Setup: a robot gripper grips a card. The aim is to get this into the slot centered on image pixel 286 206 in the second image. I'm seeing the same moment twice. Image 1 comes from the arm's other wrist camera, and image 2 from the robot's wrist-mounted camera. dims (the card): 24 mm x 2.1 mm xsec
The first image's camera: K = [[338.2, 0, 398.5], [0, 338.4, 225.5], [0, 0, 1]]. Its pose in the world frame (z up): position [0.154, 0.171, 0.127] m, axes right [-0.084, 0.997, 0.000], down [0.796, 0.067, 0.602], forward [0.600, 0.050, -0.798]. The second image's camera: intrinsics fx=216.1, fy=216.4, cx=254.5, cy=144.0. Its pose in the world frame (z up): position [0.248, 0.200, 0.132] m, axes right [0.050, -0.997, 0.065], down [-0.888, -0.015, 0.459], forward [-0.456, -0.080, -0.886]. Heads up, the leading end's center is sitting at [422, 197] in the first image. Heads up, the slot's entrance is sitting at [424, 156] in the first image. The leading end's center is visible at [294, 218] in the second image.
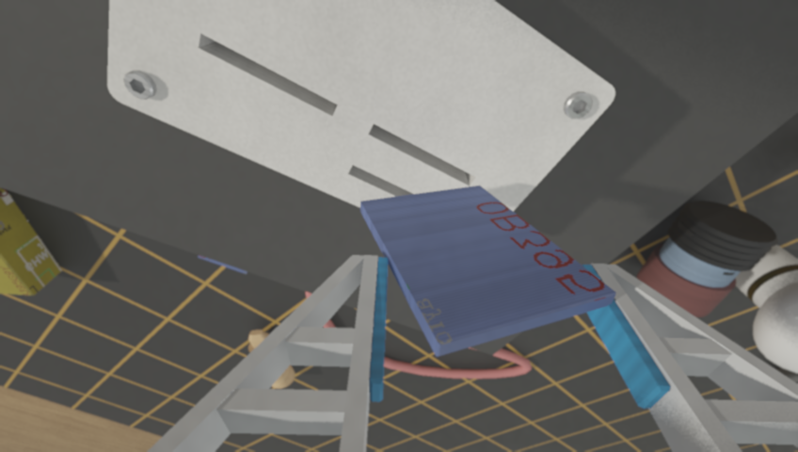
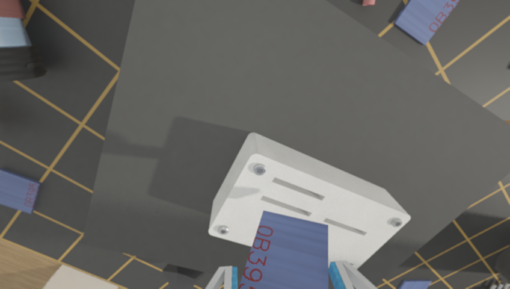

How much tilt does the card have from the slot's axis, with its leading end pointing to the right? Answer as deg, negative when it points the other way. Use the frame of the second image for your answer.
20
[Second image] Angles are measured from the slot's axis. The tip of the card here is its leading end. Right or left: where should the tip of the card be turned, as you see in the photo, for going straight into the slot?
left
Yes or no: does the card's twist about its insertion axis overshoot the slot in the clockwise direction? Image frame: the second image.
No
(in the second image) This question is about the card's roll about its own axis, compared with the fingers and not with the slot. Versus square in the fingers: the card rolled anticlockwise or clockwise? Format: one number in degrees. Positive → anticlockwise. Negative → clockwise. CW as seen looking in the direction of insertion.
1
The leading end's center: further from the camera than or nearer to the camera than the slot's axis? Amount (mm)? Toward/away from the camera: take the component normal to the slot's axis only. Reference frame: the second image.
Nearer, 3 mm
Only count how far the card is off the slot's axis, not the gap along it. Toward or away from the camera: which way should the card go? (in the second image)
Away from the camera
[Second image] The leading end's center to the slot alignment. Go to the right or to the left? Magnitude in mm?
Left, 2 mm
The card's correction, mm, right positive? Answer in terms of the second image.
-2 mm
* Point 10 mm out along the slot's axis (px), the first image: [427, 180]
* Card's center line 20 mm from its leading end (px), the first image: [478, 260]
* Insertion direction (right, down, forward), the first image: [0.00, -0.60, 0.80]
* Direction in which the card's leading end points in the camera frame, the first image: [-0.34, -0.51, 0.79]
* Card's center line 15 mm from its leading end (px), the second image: [288, 256]
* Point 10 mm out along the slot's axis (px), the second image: [291, 225]
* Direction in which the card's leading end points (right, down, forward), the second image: [0.27, -0.51, 0.81]
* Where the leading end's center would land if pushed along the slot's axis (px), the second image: [288, 200]
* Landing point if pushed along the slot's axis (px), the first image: [420, 171]
